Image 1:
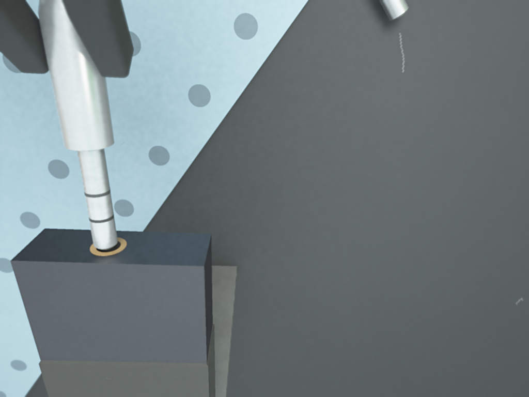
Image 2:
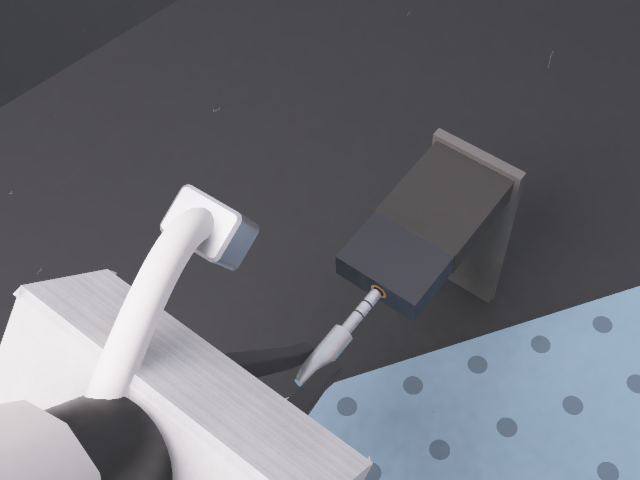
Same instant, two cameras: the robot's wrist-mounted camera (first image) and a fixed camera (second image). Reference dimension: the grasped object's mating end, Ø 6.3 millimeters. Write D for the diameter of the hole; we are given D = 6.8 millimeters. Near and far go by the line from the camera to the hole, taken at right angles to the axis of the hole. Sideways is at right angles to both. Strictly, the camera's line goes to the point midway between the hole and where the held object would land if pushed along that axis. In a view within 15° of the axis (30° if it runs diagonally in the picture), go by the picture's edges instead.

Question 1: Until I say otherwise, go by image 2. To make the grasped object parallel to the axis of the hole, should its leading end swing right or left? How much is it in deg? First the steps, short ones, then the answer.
Leading end at (377, 291)
50 mm back along its center line: (319, 361)
If it were straight, that would be at (319, 361)
The difference has a component of 0.0 px left
At about 1.99 px/mm, that's 0.0 / 1.99 = 0.0 mm
Its tail end leans asin(0.0 / 50) = 0° that way
Answer: 0°
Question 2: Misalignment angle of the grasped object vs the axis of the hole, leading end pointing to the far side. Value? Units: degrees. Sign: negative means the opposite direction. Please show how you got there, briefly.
If it were straight, the grasped object would be seen about 66° from end-on
It's seen about 66° from end-on
Its tail end leans 66 - 66 = 0°
Answer: 0
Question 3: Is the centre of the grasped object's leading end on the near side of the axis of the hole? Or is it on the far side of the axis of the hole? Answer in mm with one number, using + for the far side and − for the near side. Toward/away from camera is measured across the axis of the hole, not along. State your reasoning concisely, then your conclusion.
Image 2: leading end at (377, 291), hole at (378, 291)
Image 1: leading end at (106, 245), hole at (108, 246)
Let g be the gap along the axis, d the offset away from image 2's camera, and s the offset to the right in image 2
s ≈ -0.4 mm
In image 2 it looks 0.5 mm out along the axis: 0.91 g + 0.41 d = 0.5
In image 1 it looks -0.6 mm across the axis (right is positive): 0.68 d - 0.74 s = -0.6
Solving: g = 1.1 mm, d = -1.3 mm
Answer: -1.3
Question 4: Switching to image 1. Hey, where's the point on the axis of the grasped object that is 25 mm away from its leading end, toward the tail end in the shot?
(92, 162)
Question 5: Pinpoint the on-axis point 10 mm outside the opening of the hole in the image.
(103, 215)
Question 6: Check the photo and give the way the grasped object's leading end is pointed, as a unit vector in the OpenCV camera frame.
[-0.05, 0.90, 0.43]
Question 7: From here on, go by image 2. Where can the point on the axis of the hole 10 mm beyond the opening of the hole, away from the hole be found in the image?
(367, 304)
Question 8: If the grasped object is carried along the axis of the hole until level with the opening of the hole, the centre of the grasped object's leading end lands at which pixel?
(378, 290)
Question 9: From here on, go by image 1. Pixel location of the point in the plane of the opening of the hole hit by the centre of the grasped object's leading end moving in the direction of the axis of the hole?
(106, 248)
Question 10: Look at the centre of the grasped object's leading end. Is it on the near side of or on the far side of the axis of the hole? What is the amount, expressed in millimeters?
1.2 mm to the near side
